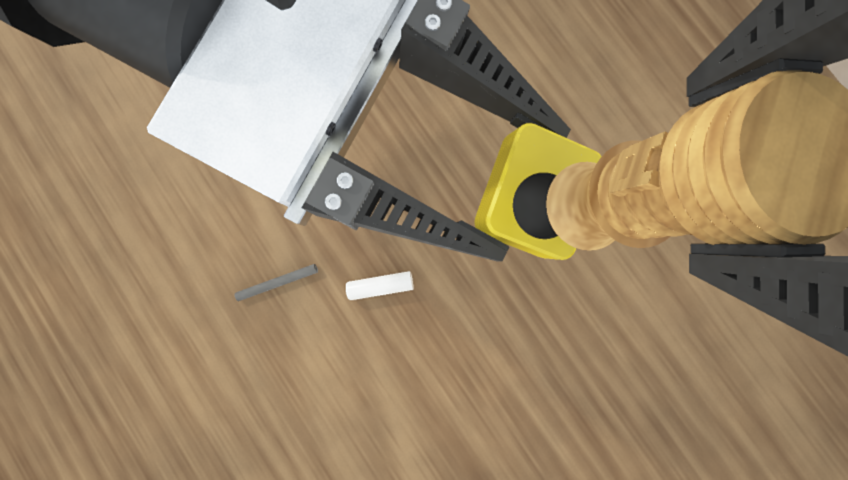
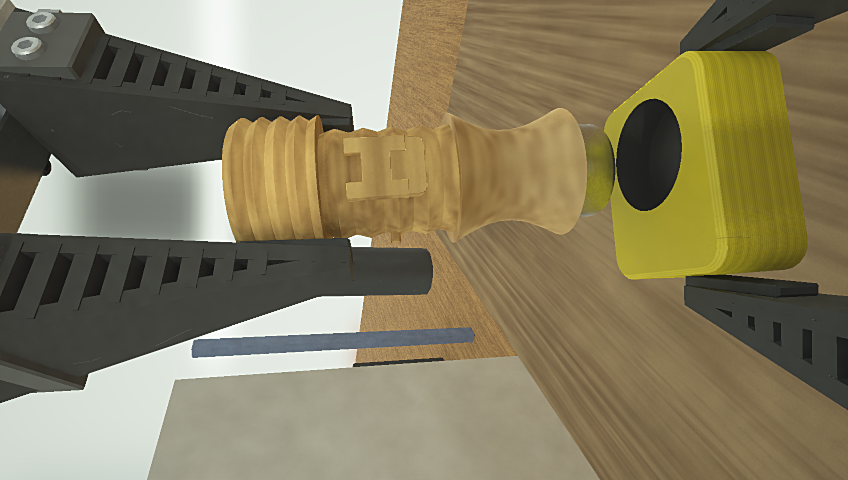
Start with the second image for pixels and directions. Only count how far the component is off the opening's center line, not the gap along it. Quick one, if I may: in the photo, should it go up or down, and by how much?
Up, 3.0 mm
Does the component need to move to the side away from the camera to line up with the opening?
No
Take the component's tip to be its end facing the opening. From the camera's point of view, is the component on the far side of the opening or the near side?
The far side
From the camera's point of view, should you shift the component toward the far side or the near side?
The near side
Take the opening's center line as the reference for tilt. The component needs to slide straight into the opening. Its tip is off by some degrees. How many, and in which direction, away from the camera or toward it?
2 degrees, away from the camera.
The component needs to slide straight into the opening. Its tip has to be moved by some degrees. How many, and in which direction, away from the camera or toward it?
2 degrees, toward the camera.
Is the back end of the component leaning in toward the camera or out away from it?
toward
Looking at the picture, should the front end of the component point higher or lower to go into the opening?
lower
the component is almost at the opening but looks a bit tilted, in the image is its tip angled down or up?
its tip is angled up.
